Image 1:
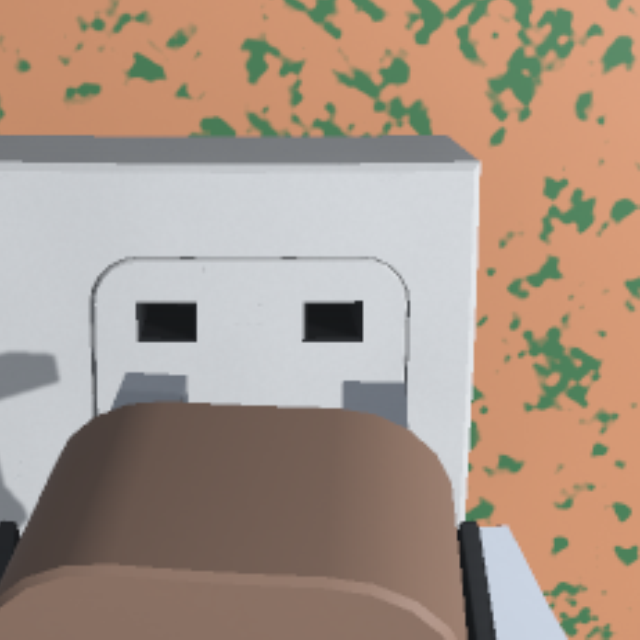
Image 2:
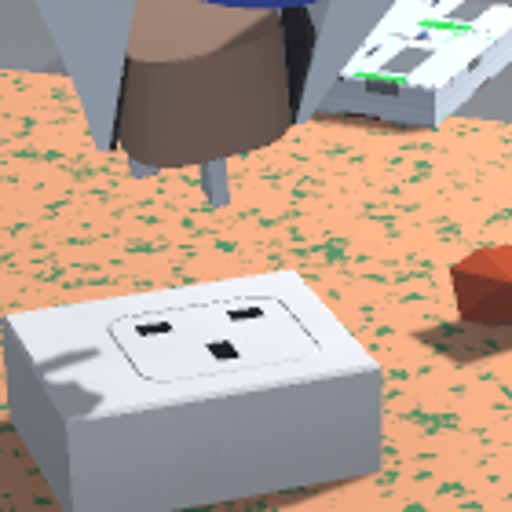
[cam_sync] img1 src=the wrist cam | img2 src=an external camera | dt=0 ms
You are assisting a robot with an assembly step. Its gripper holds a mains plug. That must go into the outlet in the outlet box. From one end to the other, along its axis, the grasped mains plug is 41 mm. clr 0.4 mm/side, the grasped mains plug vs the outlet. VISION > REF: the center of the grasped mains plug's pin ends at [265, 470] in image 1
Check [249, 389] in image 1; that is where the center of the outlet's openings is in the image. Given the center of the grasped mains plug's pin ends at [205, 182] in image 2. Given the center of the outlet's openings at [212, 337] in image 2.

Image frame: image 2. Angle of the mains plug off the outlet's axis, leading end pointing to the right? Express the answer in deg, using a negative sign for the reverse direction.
3

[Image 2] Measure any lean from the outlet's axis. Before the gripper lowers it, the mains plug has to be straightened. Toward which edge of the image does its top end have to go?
Right

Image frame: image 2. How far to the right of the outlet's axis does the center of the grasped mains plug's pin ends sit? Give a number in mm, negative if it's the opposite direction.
0.1

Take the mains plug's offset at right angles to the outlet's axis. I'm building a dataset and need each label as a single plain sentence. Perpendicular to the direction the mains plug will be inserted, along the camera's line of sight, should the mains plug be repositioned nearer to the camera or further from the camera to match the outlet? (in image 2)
It should be repositioned nearer to the camera.

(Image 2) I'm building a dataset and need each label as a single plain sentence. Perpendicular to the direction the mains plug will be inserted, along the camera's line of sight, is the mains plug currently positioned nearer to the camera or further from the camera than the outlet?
It is positioned further from the camera.

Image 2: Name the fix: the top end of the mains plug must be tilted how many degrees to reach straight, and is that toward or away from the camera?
10 degrees away from the camera

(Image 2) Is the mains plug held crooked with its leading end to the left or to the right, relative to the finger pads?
right
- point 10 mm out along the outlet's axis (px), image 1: [250, 415]
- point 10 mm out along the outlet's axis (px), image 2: [210, 297]
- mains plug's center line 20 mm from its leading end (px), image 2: [196, 103]
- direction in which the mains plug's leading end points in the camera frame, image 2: [0.03, 0.77, 0.64]
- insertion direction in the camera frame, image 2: [0.00, 0.87, 0.49]
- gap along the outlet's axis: 35.9 mm
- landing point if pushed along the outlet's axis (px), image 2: [212, 330]
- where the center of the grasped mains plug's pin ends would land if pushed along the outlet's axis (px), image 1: [259, 362]

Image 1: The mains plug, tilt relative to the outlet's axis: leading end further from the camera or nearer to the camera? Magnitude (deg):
8° nearer

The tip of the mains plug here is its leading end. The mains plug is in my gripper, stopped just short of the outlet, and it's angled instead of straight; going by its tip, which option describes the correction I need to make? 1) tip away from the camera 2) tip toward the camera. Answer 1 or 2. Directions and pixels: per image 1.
1
